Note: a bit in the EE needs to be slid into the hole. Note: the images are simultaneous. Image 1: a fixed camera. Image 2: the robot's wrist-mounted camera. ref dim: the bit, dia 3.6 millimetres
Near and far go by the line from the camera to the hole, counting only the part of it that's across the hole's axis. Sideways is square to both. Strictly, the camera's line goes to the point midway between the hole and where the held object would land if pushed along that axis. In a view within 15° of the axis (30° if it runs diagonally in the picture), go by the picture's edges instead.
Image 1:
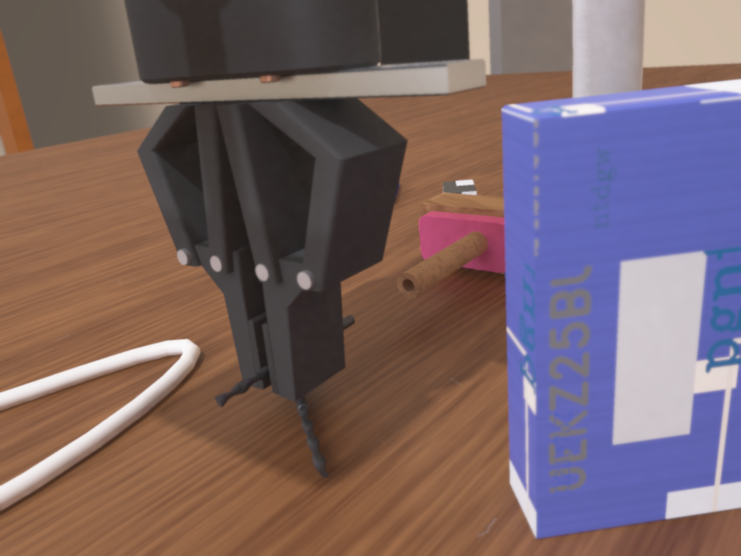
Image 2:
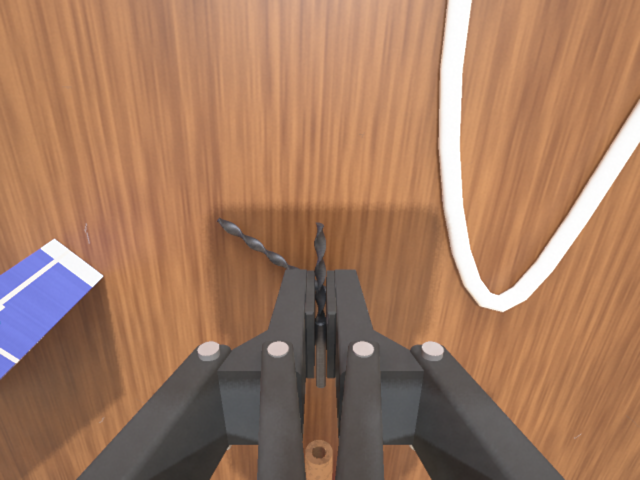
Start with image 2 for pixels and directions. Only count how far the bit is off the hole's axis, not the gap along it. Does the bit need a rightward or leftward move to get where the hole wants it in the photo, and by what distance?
Leftward, 0.8 mm
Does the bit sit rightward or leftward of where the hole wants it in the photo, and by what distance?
Rightward, 0.8 mm
